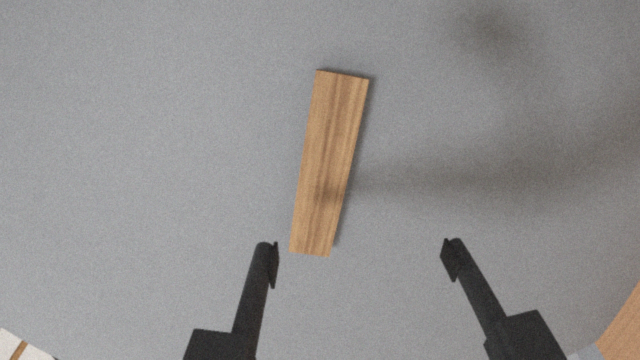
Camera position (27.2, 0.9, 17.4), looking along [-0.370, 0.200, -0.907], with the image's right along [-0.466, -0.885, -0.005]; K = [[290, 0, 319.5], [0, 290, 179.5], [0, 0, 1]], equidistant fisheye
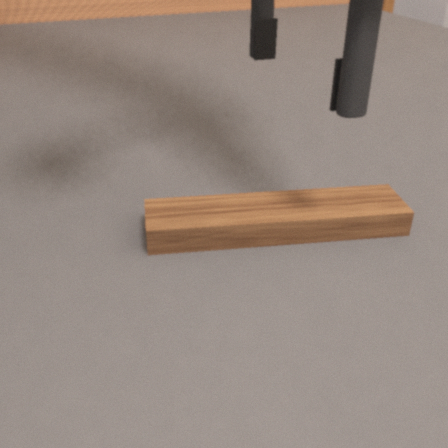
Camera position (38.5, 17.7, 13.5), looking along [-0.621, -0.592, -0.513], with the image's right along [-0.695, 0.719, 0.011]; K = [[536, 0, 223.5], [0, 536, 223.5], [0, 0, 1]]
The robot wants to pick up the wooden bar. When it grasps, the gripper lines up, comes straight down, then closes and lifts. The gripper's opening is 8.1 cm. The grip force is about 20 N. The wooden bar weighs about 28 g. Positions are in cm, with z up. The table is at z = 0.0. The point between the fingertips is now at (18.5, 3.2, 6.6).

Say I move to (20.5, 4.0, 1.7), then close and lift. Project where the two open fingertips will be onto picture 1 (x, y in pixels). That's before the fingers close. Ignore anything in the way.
(260, 181) and (393, 180)

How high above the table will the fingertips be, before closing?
1.7 cm

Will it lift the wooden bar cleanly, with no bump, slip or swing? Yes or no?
No

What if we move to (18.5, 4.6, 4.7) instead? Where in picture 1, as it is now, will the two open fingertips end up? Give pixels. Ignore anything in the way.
(261, 238) and (407, 237)

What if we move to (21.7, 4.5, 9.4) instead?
(197, 250) and (415, 251)
